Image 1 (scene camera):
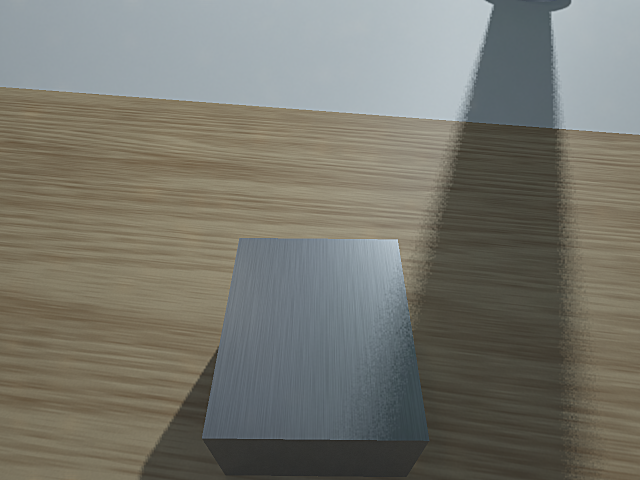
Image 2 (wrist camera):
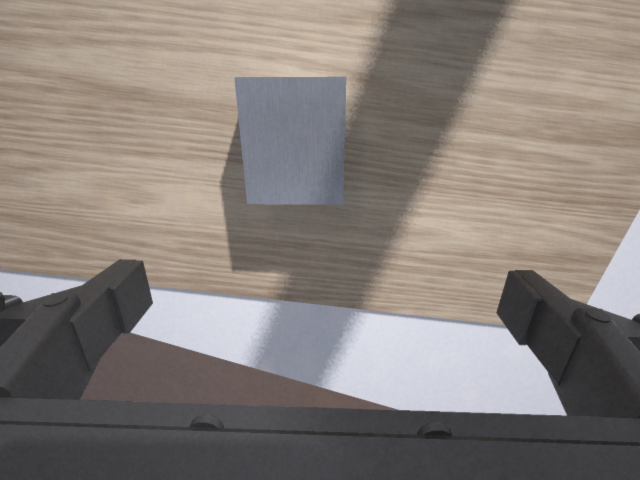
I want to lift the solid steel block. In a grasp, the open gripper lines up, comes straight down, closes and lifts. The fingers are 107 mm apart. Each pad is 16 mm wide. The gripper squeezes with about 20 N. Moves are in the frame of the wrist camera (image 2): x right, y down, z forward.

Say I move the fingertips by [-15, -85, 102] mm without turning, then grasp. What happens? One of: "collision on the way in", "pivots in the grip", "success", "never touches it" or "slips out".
success

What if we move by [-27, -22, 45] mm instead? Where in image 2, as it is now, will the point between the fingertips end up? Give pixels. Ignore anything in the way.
[261, 221]
